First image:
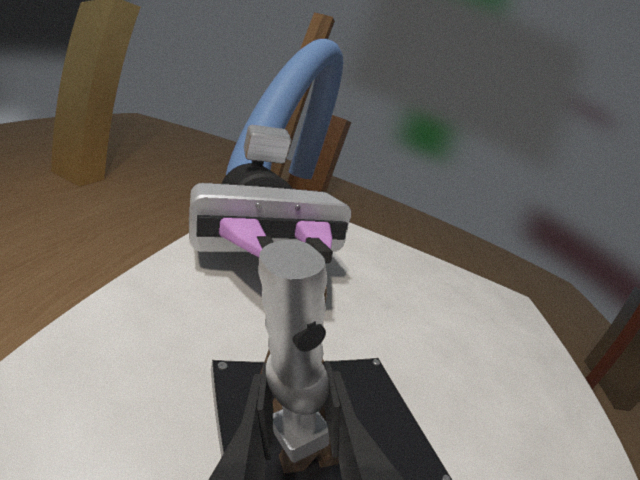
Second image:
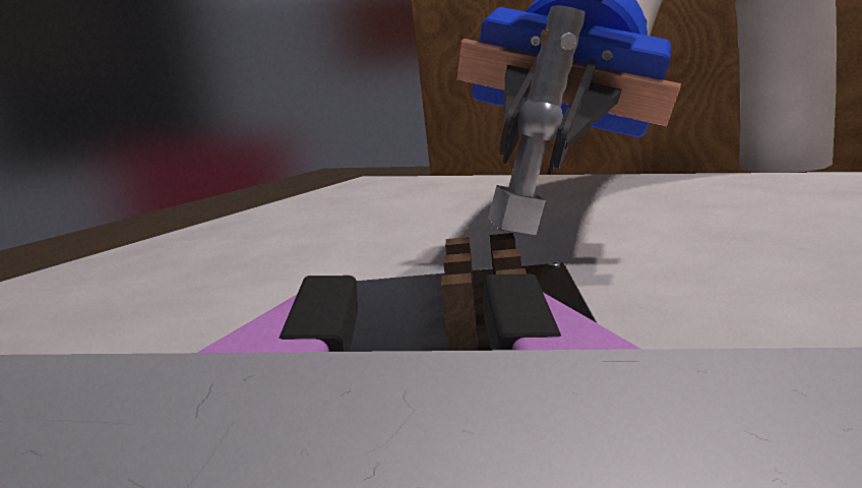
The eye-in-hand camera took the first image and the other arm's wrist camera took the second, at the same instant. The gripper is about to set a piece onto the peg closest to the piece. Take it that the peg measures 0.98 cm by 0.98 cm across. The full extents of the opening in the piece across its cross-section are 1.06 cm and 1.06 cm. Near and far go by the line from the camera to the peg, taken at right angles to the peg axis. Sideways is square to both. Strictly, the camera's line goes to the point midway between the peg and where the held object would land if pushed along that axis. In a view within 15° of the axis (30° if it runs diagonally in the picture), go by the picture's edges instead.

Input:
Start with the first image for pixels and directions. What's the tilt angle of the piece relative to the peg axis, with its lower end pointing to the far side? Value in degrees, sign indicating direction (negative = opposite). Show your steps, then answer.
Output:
Lower end at (301, 438)
50 mm back along its center line: (296, 366)
If it were straight, that would be at (350, 359)
The difference has a component of 27.9 px to the near side
At about 2.5 px/mm, that's 27.9 / 2.5 = 11.2 mm
Its top leans asin(11.2 / 50) = 13° that way, so its lower end points to the far side
=> 13
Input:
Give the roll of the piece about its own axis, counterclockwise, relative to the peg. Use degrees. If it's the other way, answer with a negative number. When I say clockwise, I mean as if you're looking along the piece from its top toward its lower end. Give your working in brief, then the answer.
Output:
Across its lower end, its midline runs from (282, 447) to (318, 429)
Matched to the peg, that would run from (280, 443) to (320, 433)
So it's rolled about 14° counterclockwise
=> 14
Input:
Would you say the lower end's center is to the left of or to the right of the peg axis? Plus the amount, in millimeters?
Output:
Left, 2.7 mm
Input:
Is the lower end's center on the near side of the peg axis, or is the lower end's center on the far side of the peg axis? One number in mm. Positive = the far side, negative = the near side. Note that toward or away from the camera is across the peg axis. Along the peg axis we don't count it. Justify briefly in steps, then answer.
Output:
The first image: lower end at (301, 438), peg at (307, 440)
The second image: lower end at (511, 227), peg at (502, 236)
Let g be the gap along the axis, d the offset away from the first image's camera, and s the offset to the right in the first image
s ≈ -2.7 mm
In the first image it looks -0.7 mm out along the axis: 0.53 g + 0.85 d + 0.02 s = -0.7
In the second image it looks 3.6 mm out along the axis: 0.97 g - 0.19 d + 0.18 s = 3.6
Solving: g = 3.6 mm, d = -3.0 mm
=> -3.0
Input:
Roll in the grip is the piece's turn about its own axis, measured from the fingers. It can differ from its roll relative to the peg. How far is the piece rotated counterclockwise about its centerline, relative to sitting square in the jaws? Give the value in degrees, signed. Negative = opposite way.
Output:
27
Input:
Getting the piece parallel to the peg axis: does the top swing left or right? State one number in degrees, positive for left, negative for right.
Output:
-13
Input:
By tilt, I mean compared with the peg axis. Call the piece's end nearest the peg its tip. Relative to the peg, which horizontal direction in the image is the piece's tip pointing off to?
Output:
Right
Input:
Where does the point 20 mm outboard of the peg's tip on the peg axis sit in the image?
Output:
(324, 417)
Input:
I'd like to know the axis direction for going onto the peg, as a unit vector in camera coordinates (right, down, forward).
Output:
[-0.32, 0.87, 0.38]
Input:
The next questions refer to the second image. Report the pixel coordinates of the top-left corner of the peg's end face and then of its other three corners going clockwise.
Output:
(489, 234), (513, 232), (515, 238), (490, 241)
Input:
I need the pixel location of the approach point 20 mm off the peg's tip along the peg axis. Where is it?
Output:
(498, 188)
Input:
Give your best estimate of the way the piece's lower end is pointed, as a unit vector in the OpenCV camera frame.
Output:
[-0.21, 0.94, 0.27]
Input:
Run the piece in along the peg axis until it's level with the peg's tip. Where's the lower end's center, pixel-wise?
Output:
(512, 235)
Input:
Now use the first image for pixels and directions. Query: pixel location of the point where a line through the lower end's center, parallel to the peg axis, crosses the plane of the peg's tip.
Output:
(298, 442)
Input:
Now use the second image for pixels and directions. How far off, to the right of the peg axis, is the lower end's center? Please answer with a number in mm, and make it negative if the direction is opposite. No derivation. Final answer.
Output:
4.1
